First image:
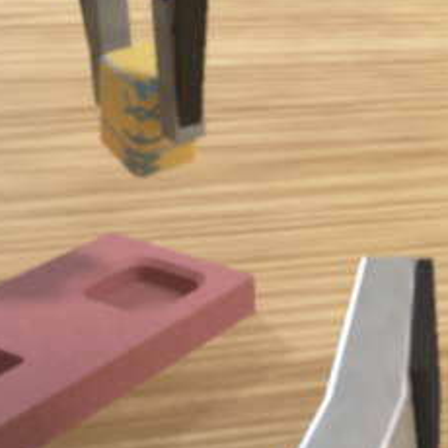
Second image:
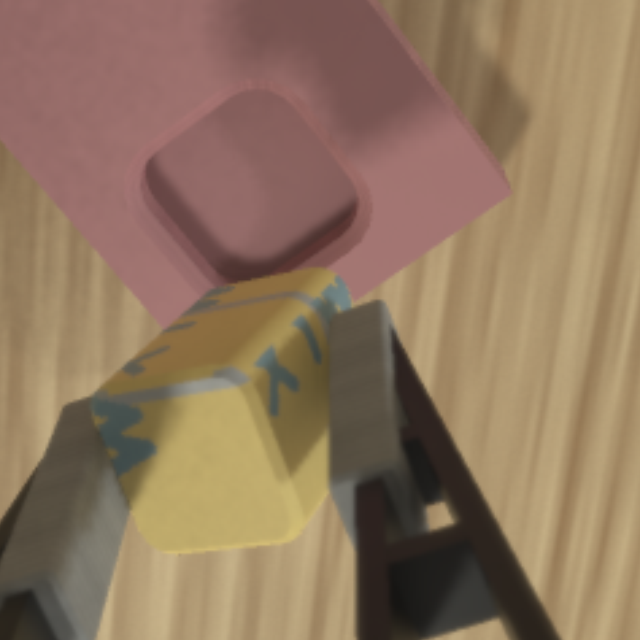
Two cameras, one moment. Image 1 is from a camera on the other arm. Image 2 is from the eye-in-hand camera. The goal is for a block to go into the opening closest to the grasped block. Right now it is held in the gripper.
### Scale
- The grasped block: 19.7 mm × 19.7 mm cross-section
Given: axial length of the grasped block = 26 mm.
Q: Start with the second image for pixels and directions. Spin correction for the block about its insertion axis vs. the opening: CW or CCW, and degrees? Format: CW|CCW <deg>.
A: CCW 17

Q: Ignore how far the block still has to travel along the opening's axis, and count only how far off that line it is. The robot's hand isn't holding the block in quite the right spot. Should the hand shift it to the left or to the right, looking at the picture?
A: It should shift it to the left.

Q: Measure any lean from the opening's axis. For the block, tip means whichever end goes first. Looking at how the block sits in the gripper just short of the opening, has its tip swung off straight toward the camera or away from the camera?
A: Its tip has swung 5° toward the camera.

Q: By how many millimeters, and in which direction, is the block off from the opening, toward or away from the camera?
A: 5.4 mm away from the camera

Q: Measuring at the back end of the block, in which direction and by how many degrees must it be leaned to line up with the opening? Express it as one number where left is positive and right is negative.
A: -21°
